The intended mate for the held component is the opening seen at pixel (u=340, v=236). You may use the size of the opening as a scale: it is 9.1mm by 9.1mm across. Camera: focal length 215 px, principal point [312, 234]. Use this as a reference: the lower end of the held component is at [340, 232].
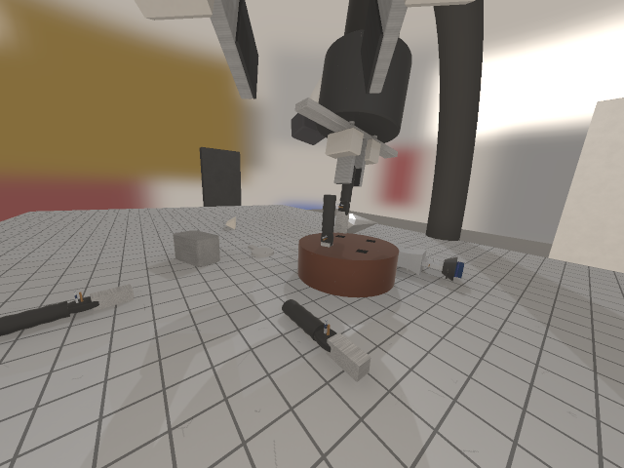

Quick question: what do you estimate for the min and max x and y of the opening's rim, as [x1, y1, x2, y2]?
[335, 235, 346, 237]
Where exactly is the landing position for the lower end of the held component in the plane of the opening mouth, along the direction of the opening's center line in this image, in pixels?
[339, 241]
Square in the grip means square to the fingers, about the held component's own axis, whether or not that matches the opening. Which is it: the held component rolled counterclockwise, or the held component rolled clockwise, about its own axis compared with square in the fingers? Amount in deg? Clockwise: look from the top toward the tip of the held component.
Hard to tell from this view: somewhere between 6.0° clockwise and 45.0° counterclockwise. A closer look or another angle would help.
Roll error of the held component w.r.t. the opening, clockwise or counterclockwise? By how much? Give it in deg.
Unclear from this view: somewhere between 66.0° clockwise and 14.0° clockwise. A closer look or another angle would help.
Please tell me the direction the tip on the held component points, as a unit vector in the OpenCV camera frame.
[-0.14, 0.99, 0.08]
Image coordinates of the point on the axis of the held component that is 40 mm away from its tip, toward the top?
[346, 191]
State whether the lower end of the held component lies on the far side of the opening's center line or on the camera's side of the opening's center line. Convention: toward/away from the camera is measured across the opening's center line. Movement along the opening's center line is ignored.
Camera's side
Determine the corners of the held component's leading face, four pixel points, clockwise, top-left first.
[334, 231], [340, 232], [346, 233], [340, 233]
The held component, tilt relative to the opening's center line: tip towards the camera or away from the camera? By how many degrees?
Towards, 9.1°
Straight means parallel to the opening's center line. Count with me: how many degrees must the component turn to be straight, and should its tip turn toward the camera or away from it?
9.1 degrees, away from the camera.
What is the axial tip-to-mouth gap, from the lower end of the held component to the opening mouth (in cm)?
0.92 cm
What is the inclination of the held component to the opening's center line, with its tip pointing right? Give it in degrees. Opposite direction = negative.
-4.3
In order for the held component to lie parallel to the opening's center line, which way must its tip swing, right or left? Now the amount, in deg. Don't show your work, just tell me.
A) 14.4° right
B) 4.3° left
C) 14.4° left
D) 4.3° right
D
